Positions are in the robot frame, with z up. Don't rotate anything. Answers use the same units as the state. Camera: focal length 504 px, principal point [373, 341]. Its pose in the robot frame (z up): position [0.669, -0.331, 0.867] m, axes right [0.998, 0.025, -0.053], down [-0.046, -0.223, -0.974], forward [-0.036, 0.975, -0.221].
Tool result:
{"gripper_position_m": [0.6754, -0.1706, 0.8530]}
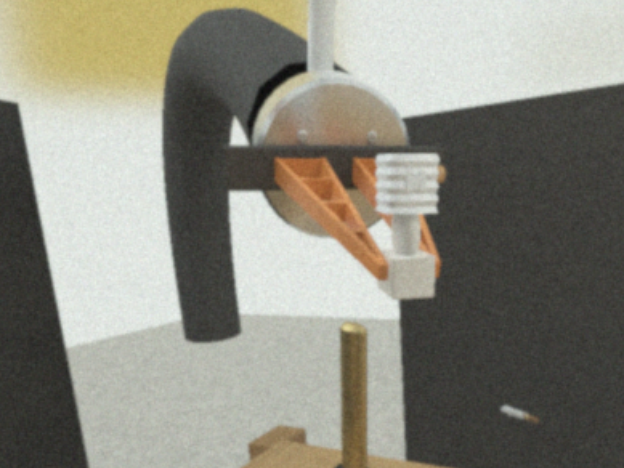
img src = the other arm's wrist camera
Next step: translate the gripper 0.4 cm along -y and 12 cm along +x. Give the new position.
[0.7954, -0.1746, 0.8530]
